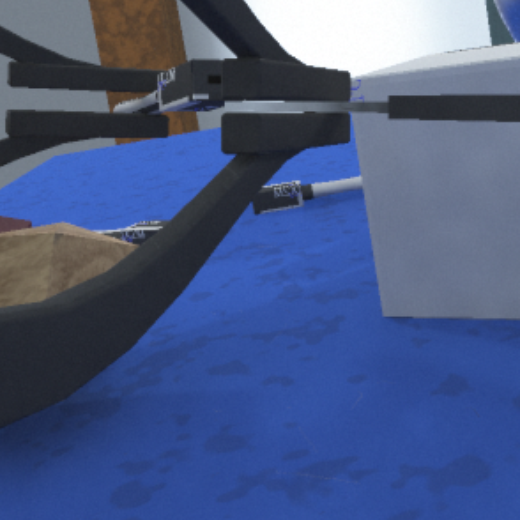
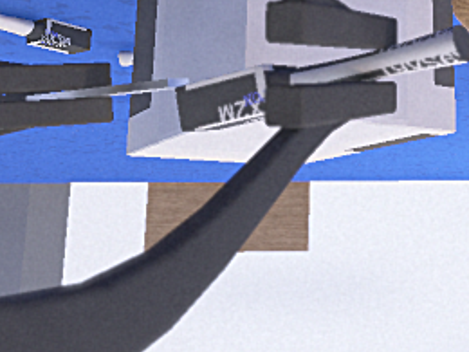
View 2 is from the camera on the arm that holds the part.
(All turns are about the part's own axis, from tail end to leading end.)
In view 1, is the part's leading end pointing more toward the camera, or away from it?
Toward
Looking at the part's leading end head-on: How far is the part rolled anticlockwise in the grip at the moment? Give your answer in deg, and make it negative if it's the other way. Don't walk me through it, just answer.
2
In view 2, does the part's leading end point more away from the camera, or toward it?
Away
